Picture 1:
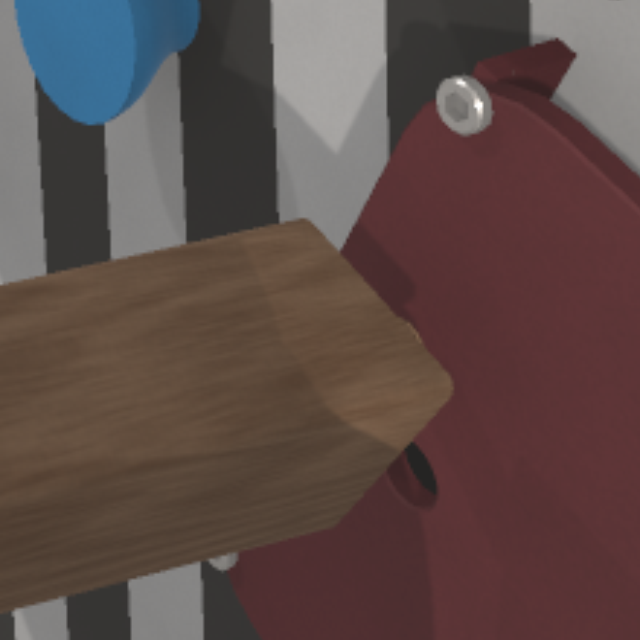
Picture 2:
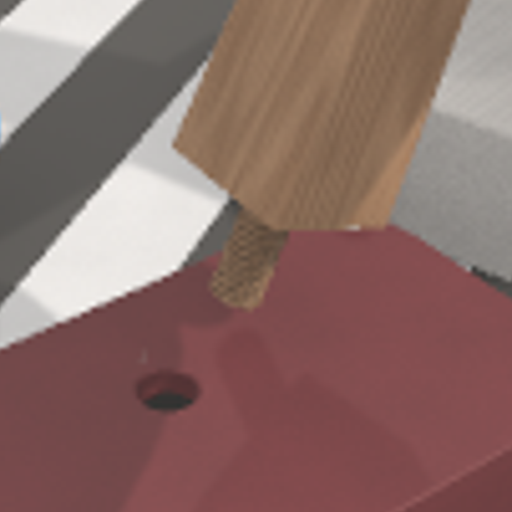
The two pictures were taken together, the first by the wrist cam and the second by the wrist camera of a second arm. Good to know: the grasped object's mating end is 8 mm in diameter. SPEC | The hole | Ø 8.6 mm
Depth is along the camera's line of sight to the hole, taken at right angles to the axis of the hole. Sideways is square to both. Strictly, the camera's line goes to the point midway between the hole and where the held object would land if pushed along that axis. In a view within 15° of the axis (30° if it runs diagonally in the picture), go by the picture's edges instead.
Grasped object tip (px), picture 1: [396, 349]
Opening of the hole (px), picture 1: [407, 472]
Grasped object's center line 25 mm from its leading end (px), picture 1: [278, 378]
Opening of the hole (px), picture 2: [167, 389]
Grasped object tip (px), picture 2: [234, 295]
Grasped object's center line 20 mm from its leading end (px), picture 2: [285, 171]
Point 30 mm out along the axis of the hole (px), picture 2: [170, 204]
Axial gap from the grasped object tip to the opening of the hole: 4.1 mm
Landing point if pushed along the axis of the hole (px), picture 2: [233, 318]
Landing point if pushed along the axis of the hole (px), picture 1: [420, 339]
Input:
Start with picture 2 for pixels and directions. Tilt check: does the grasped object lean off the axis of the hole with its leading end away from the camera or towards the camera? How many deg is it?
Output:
11° towards
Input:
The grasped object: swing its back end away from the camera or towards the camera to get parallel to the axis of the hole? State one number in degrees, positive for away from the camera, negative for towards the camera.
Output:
-11
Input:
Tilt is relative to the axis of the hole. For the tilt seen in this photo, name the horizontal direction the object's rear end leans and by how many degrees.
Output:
Right, 18°
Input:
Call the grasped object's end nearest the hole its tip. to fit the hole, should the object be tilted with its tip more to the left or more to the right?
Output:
right
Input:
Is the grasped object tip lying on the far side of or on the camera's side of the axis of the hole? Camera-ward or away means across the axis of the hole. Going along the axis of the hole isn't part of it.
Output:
Far side
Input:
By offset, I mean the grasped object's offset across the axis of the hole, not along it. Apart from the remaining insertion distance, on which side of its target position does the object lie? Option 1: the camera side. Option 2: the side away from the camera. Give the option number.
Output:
2
